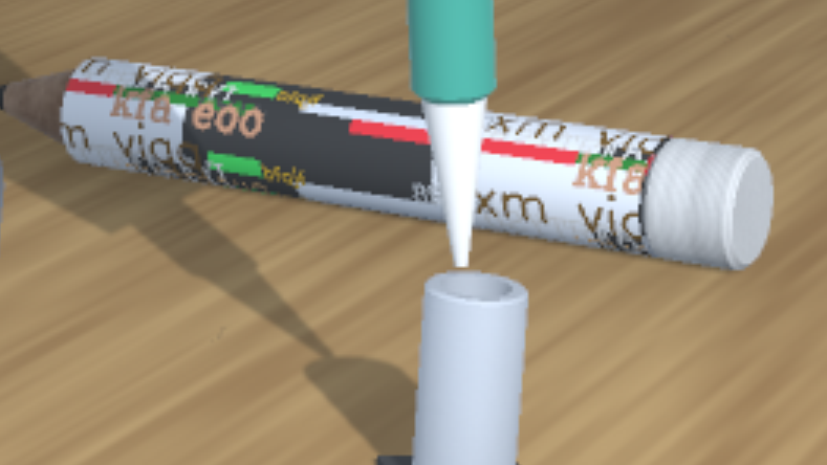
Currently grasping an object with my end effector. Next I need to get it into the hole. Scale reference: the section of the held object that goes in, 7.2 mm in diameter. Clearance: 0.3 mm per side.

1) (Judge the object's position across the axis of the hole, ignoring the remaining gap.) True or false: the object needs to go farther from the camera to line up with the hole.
False
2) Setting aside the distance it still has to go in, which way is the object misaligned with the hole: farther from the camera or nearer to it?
Farther
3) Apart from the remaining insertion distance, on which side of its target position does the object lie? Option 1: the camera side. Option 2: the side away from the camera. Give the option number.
2
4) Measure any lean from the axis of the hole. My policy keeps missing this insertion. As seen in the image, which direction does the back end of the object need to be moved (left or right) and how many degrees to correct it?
Right, 6 degrees
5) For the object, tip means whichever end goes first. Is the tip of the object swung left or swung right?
It's swung right.
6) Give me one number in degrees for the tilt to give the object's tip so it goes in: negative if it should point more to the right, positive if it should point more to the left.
+6°
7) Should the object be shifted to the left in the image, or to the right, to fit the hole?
It should be shifted to the right.
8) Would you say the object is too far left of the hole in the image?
Yes
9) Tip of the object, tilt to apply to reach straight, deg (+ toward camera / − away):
5°
